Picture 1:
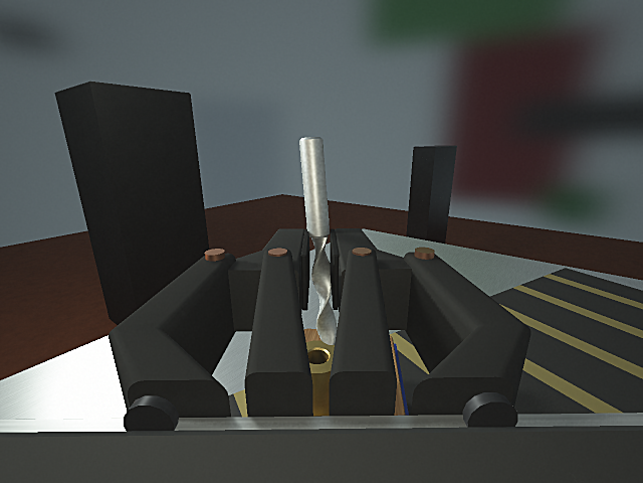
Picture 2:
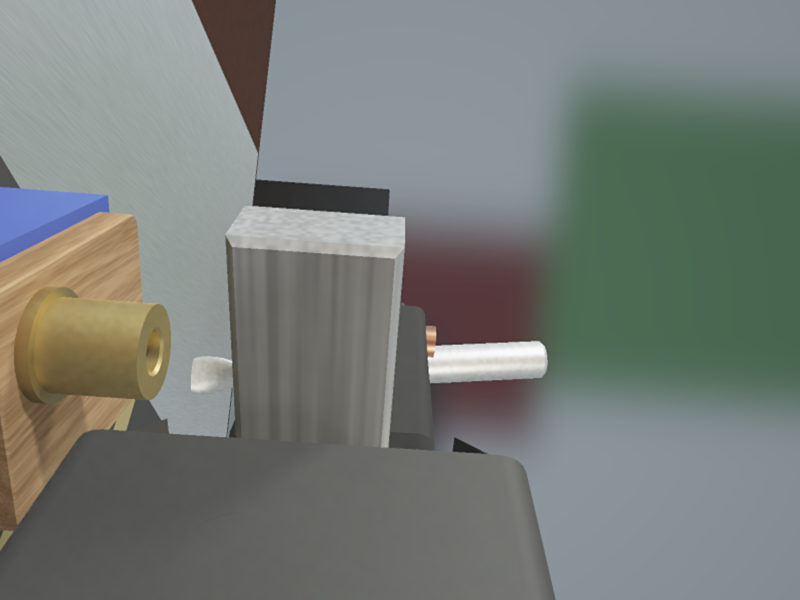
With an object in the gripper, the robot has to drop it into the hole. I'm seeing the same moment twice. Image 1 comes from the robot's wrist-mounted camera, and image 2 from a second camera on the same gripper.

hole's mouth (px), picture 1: (317, 355)
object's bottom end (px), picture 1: (327, 340)
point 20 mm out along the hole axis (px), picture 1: (316, 308)
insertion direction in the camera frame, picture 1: [0.01, 0.95, 0.31]
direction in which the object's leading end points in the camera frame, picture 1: [0.08, 0.97, 0.21]
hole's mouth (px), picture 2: (155, 351)
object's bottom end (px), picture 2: (193, 375)
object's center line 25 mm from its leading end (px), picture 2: (320, 369)
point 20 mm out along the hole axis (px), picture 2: (257, 358)
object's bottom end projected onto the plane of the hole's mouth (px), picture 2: (153, 373)
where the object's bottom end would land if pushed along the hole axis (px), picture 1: (327, 358)

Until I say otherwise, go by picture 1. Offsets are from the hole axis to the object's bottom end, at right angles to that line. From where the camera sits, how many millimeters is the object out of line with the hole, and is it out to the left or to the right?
4 mm, to the right

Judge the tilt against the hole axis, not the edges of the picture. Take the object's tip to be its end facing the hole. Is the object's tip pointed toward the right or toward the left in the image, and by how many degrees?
Toward the right, 4.2°

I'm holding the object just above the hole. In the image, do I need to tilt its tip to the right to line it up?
No

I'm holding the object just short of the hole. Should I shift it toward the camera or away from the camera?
I should shift it away from the camera.

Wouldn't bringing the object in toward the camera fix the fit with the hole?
No

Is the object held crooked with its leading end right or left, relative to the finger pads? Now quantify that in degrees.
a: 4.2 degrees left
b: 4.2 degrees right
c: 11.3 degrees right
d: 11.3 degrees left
b

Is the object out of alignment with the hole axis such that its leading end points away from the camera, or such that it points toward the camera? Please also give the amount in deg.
5.5 degrees toward

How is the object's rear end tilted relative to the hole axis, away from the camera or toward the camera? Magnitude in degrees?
5.5 degrees away
